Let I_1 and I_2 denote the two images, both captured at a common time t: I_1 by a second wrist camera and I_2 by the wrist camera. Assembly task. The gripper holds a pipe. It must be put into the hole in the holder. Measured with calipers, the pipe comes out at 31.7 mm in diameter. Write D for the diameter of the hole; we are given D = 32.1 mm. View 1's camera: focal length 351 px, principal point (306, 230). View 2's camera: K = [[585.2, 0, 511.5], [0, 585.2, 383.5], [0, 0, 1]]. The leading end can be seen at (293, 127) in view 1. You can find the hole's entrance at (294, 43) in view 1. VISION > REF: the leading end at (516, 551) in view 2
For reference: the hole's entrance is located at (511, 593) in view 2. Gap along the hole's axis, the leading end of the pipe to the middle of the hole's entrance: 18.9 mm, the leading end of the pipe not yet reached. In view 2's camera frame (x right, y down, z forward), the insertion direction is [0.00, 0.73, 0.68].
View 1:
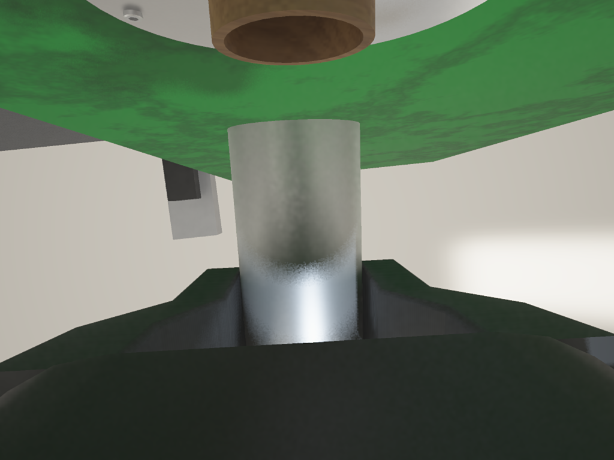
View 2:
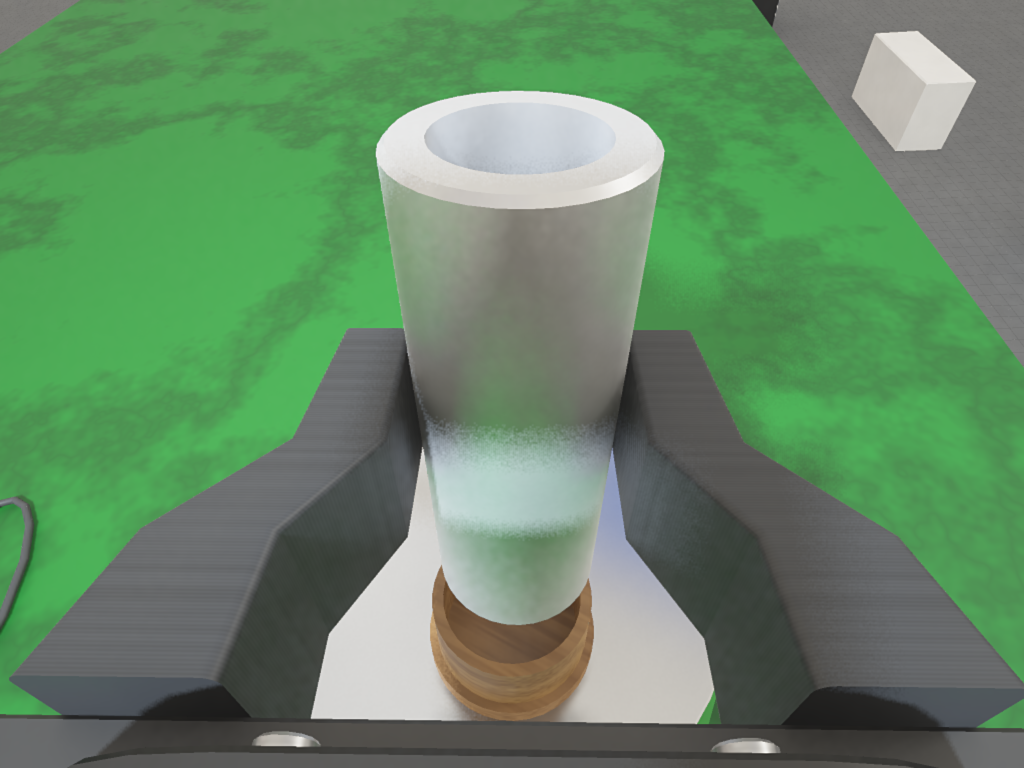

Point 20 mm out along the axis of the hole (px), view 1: (298, 132)
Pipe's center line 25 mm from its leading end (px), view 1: (299, 228)
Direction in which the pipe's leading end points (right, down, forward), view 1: [-0.05, -0.98, -0.19]
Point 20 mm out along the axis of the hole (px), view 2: (512, 547)
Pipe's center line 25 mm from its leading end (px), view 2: (517, 478)
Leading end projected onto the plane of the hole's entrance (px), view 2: (516, 594)
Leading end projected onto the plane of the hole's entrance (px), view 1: (289, 43)
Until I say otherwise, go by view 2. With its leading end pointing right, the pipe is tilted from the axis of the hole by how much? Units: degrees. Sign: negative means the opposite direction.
0
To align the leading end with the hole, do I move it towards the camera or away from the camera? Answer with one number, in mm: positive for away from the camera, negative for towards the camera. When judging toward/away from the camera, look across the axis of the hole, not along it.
+0.3
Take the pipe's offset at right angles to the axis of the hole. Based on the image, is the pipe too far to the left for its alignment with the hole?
No
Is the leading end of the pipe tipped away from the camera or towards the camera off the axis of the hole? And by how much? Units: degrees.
0 degrees
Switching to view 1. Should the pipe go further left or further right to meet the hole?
right
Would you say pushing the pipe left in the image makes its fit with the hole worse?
Yes
